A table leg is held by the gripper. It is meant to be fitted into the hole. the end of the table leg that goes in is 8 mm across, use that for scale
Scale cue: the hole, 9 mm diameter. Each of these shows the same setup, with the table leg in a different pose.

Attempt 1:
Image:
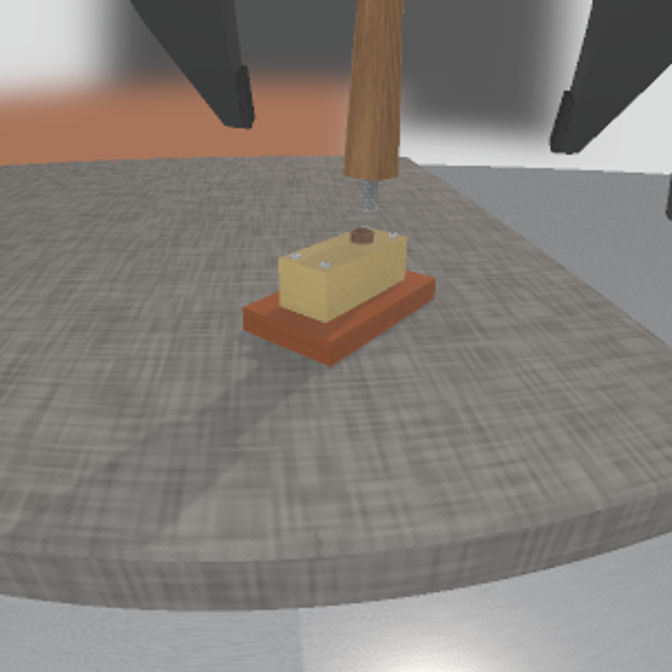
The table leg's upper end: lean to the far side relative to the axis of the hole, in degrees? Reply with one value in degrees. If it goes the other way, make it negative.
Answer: 2
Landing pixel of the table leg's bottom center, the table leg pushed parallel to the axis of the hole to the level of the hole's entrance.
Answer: [368, 230]
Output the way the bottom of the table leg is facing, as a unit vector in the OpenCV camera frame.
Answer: [-0.05, 0.96, 0.28]
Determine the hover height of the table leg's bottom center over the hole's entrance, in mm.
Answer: 11 mm

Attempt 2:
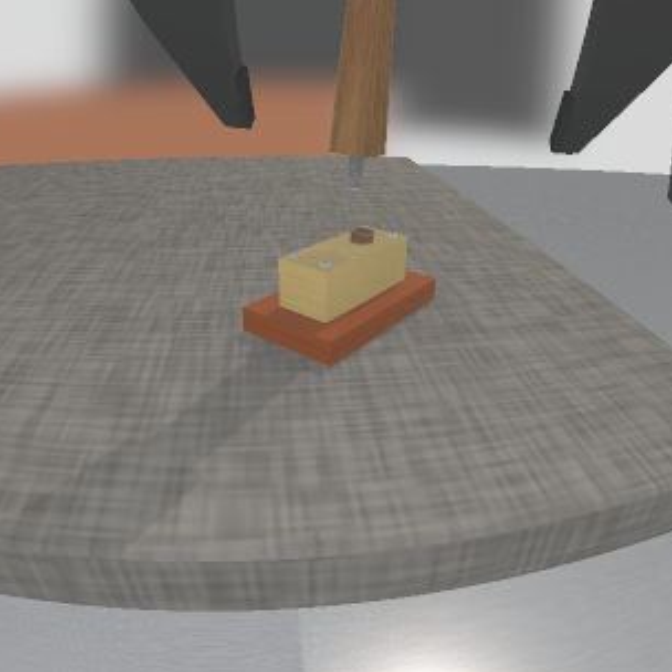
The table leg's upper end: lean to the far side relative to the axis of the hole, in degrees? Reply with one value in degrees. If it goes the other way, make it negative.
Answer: 1
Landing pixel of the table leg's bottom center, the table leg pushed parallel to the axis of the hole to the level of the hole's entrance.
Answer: [352, 230]
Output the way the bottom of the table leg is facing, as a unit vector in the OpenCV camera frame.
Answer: [-0.09, 0.95, 0.29]
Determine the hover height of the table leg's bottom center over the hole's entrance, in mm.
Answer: 22 mm

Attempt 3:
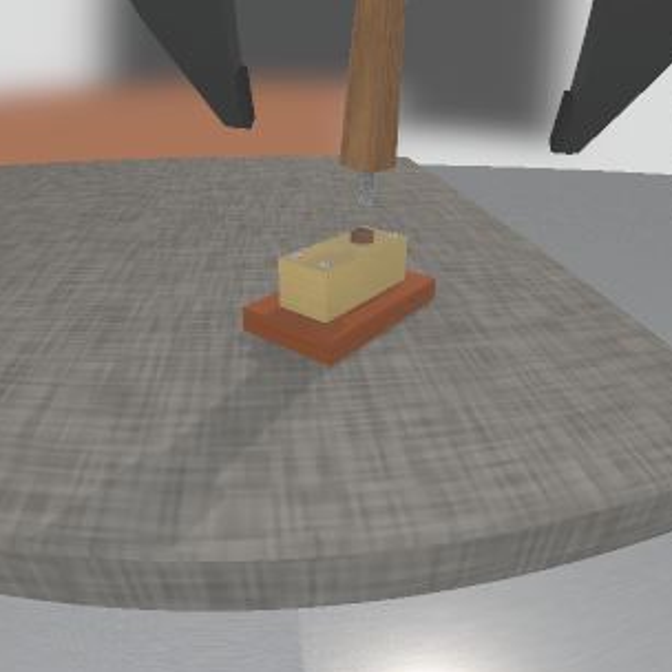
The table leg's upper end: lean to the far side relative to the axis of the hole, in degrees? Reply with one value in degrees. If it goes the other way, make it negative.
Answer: -2
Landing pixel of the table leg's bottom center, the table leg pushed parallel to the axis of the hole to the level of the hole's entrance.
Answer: [363, 232]
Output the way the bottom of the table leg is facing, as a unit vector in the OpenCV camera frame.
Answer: [-0.08, 0.94, 0.34]
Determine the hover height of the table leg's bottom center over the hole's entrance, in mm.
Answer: 17 mm

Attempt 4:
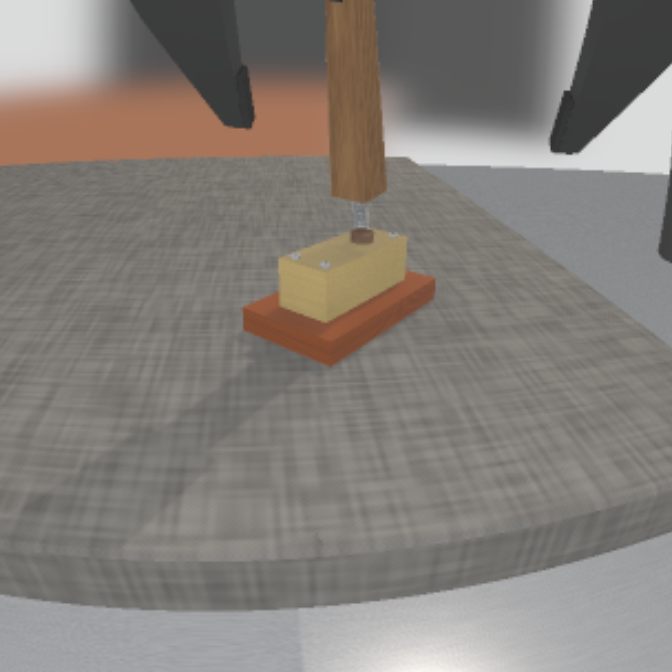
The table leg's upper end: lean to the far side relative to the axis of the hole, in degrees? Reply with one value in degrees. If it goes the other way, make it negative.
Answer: -8
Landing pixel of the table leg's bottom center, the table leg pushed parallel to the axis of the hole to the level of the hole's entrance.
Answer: [360, 230]
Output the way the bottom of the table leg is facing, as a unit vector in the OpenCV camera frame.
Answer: [0.04, 0.90, 0.44]
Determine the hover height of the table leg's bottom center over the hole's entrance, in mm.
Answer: 3 mm
